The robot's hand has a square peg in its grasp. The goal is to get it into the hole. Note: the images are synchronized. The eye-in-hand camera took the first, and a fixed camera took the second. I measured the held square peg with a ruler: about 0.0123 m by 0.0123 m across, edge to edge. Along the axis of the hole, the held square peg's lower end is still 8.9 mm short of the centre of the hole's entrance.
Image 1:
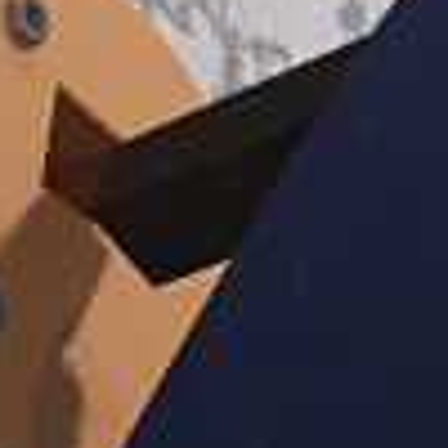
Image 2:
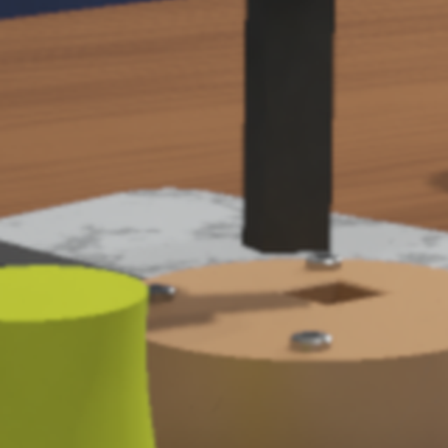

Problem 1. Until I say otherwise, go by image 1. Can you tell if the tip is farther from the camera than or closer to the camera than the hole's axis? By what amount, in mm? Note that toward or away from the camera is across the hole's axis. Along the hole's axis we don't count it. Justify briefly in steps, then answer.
Image 1: tip at (134, 216), hole at (87, 162)
Image 2: tip at (286, 249), hole at (332, 291)
Let g be the gap along the axis, d the offset away from image 1's camera, and s the offset downward in image 1
s ≈ 7.5 mm
In image 1 it looks 3.3 mm out along the axis: 0.82 g + 0.57 d - 0.01 s = 3.3
In image 2 it looks -8.1 mm across the axis (right is positive): 0.98 d - 0.21 s = -8.1
Solving: g = 8.7 mm, d = -6.7 mm
Answer: Closer, 6.7 mm
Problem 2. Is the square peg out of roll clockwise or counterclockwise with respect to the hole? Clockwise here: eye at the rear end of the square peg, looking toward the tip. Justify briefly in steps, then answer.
Across its tip, its midline runs from (102, 177) to (166, 253)
Matched to the hole, that would run from (99, 191) to (168, 239)
So it's rolled about 20° clockwise
Answer: Clockwise
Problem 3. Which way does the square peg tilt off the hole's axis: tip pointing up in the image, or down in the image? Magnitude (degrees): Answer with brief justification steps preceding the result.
Tip at (134, 216)
20 mm back along its center line: (274, 158)
If it were straight, that would be at (281, 175)
The difference has a component of 17.8 px up in the image
At about 9.27 px/mm, that's 17.8 / 9.27 = 1.9 mm
Its rear end leans asin(1.9 / 20) = 5° that way, so its tip points down in the image
Answer: Down, 5°
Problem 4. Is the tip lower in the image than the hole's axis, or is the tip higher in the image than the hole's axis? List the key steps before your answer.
Tip at (134, 216), hole at (87, 162)
Gap along the axis ≈ 8.9 mm
Pushed straight in, it lands at (74, 232)
Its miss has a component of 63.2 px down in the image
Scale that way ≈ 8.47 px/mm
Offset = 63.2 / 8.47 = 7.5 mm
Answer: Lower
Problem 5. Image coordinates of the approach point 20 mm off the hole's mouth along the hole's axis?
(222, 122)
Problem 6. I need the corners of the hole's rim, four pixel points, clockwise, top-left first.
(59, 85), (127, 143), (116, 239), (44, 184)
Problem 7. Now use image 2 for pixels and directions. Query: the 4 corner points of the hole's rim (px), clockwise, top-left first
(276, 290), (337, 278), (388, 293), (327, 305)
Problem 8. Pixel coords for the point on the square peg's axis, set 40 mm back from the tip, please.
(289, 18)
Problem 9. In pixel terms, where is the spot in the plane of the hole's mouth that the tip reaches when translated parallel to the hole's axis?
(286, 299)
